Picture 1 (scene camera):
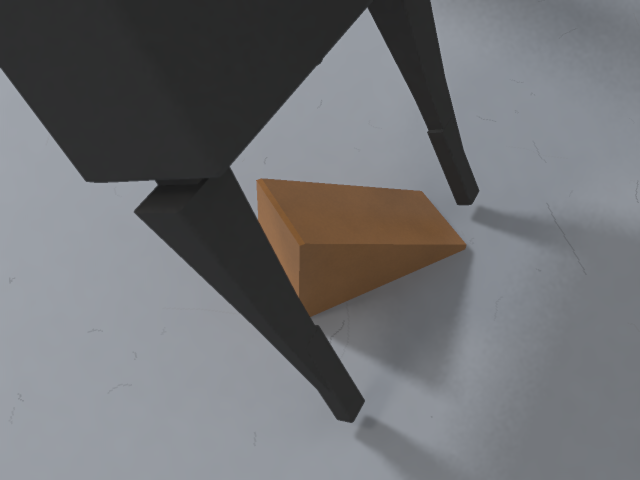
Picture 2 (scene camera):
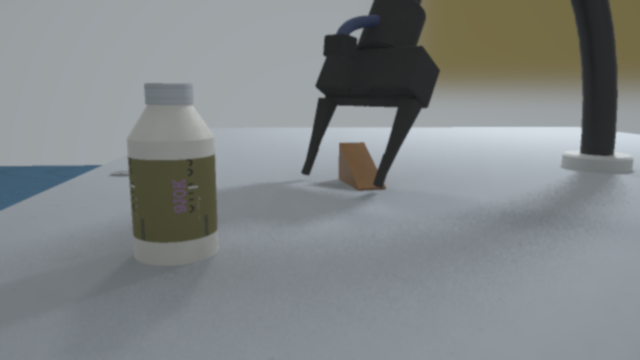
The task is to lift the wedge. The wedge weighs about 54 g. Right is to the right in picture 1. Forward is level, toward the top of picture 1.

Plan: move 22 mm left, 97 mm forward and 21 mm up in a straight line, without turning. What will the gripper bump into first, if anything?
The wedge
